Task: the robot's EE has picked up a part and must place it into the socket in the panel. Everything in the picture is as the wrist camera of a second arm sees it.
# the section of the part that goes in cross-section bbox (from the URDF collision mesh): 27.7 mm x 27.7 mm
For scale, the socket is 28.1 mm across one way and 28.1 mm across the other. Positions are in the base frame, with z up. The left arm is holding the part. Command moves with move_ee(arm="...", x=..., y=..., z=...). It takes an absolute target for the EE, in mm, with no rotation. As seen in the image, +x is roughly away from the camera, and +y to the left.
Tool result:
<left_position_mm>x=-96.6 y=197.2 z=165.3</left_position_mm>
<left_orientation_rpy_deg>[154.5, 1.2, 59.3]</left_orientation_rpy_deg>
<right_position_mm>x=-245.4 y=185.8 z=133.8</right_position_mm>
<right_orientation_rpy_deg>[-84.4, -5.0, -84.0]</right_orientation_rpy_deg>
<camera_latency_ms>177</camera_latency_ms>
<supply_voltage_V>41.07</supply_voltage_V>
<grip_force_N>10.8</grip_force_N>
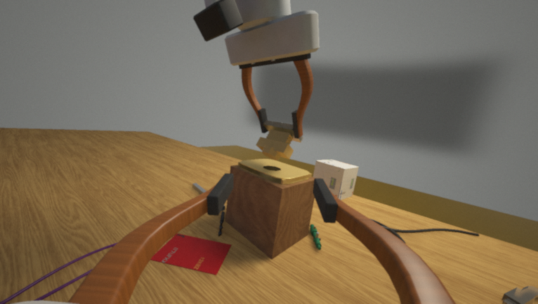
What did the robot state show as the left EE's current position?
x=-96.6 y=197.2 z=165.3
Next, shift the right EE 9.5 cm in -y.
move_ee(arm="right", x=-245.4, y=90.8, z=133.8)
